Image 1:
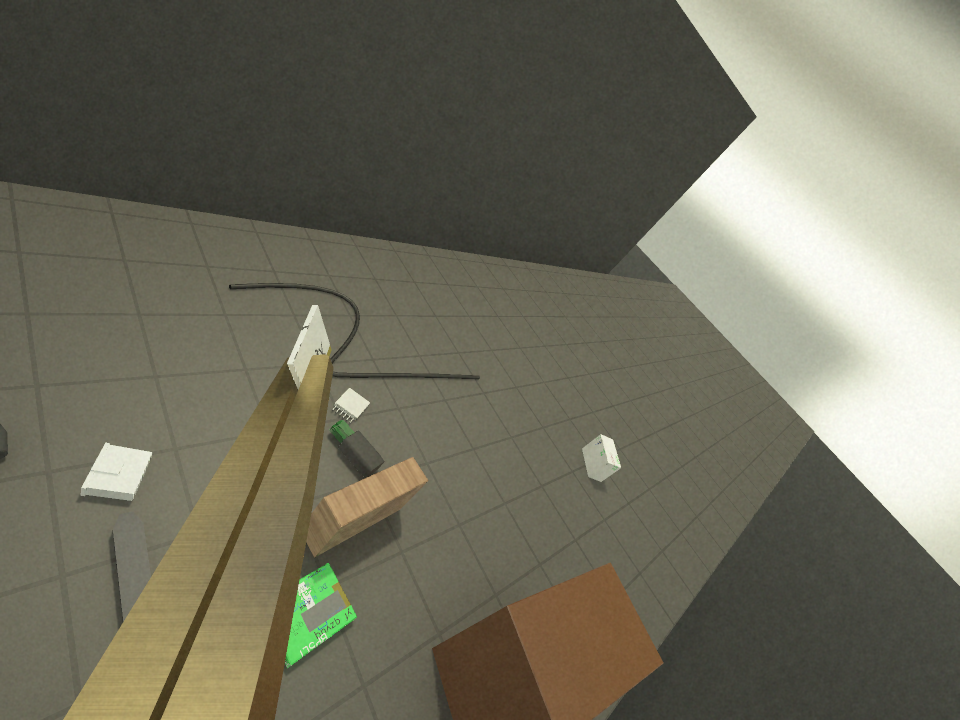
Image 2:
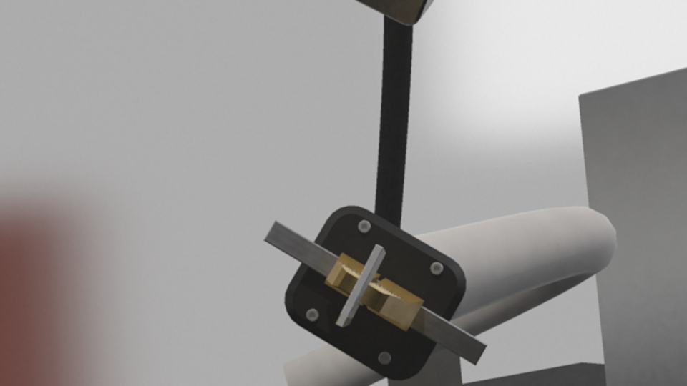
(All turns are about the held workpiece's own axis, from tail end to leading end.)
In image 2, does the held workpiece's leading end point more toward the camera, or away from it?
Toward
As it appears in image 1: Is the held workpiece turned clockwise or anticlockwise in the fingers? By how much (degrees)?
Clockwise, 3°
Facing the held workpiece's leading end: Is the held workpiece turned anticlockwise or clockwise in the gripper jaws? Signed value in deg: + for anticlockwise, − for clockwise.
+3
